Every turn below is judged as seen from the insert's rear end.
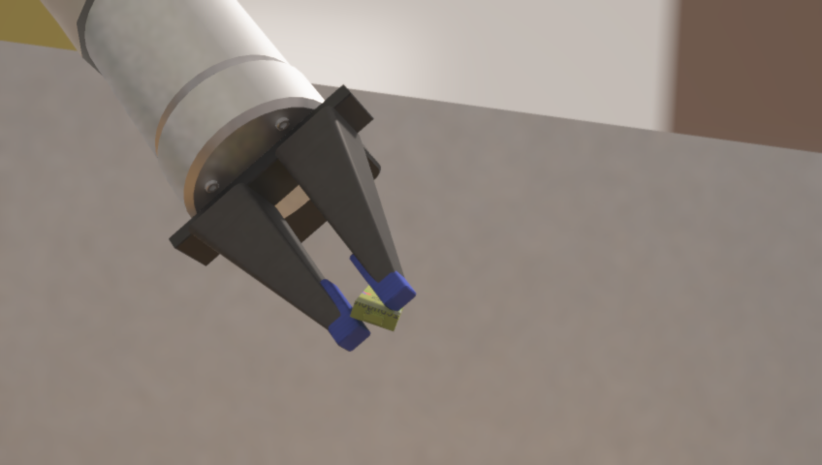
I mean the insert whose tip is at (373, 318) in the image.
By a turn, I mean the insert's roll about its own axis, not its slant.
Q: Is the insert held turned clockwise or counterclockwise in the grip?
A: Clockwise
